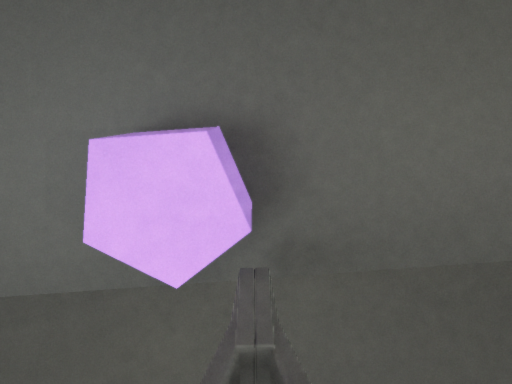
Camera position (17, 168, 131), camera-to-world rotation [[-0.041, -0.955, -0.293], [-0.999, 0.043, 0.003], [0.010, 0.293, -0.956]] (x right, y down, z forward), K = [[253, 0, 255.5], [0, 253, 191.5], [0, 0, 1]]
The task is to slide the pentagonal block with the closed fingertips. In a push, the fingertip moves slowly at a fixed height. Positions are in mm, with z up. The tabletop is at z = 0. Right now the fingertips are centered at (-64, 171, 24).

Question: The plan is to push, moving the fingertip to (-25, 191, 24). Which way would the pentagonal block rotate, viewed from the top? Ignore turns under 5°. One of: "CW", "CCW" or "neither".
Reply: CCW

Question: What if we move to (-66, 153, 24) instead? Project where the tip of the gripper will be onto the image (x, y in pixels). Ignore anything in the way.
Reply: (291, 288)
